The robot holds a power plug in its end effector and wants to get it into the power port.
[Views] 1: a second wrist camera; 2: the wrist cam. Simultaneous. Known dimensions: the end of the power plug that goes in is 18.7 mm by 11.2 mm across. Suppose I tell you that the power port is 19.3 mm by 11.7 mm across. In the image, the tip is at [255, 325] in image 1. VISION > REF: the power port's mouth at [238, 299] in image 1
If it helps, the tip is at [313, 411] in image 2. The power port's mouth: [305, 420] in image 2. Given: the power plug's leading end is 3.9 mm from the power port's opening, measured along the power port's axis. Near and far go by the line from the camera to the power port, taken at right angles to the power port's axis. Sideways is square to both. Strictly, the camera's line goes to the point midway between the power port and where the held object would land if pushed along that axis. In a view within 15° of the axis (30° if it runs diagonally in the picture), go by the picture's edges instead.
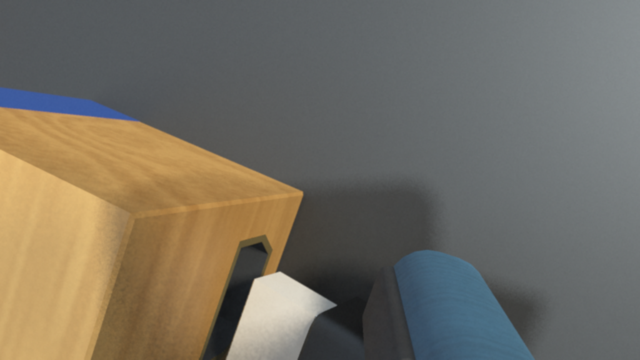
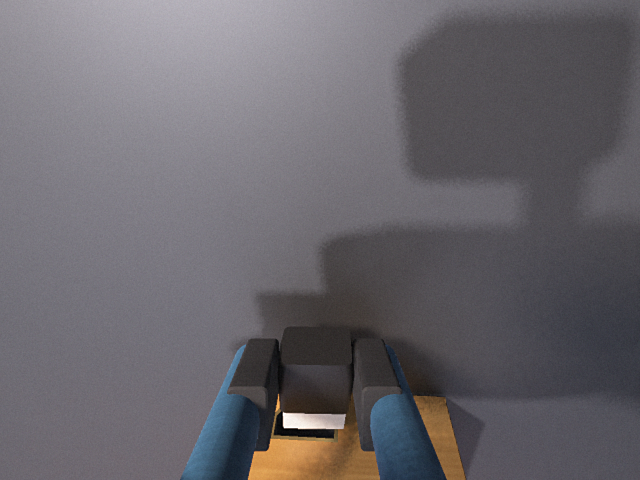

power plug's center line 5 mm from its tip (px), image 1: [280, 342]
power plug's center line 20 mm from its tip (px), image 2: [315, 376]
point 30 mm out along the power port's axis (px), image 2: [304, 354]
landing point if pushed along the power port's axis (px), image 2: [313, 419]
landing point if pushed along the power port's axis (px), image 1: [234, 314]
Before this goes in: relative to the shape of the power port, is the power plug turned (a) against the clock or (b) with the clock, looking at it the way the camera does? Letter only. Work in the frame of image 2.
a
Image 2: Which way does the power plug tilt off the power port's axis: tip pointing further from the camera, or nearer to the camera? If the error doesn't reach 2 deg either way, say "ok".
further
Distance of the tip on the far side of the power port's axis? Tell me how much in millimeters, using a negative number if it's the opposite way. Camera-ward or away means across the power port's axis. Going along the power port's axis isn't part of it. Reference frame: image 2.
0.3
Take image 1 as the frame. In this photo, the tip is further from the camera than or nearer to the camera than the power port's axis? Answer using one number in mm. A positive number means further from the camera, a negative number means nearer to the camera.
1.6
